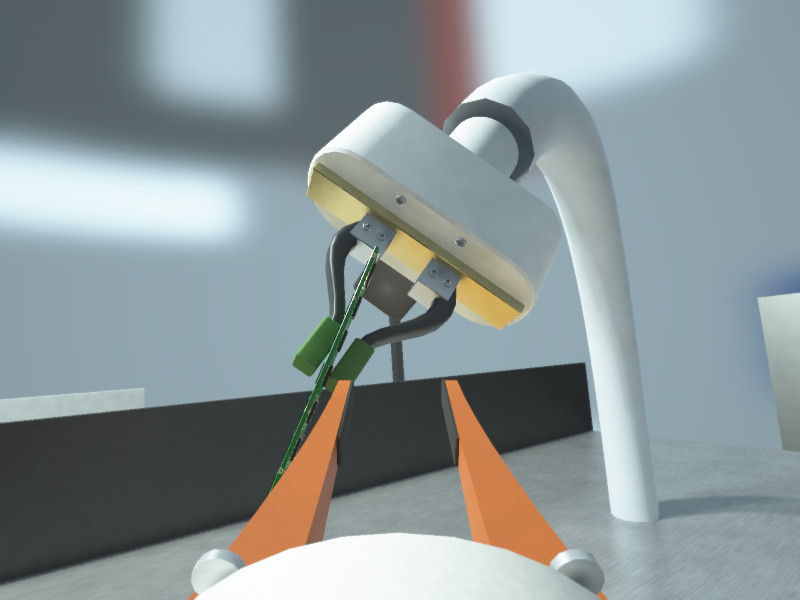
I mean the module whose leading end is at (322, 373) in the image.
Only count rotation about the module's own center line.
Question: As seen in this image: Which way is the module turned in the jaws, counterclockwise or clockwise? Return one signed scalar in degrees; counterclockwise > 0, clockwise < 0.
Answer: 12
